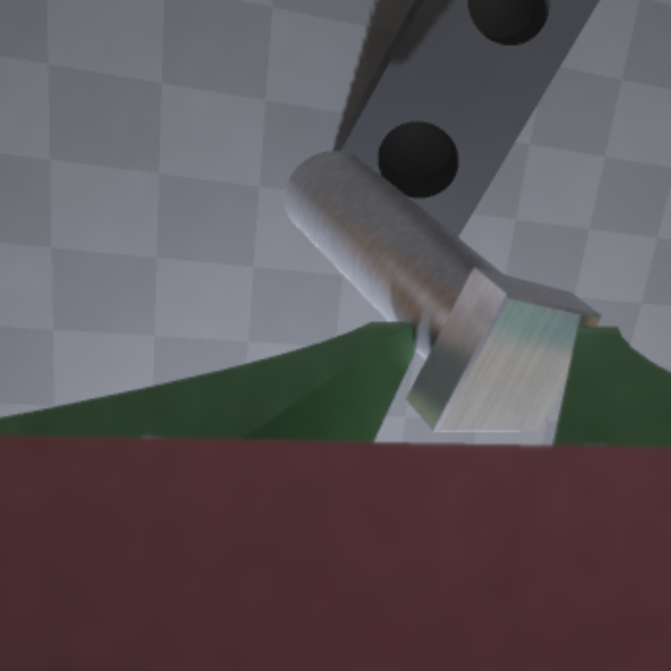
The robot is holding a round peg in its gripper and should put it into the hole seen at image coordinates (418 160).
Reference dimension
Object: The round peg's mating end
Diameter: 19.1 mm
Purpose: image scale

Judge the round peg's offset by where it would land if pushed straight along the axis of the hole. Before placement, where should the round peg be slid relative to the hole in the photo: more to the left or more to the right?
It should be slid more to the right.

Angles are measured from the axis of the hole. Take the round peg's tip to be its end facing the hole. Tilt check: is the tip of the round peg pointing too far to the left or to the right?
left

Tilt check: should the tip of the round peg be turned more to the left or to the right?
right

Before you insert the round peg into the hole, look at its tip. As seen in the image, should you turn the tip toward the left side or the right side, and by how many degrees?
The right side, 26 degrees

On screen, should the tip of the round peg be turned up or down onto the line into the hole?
down
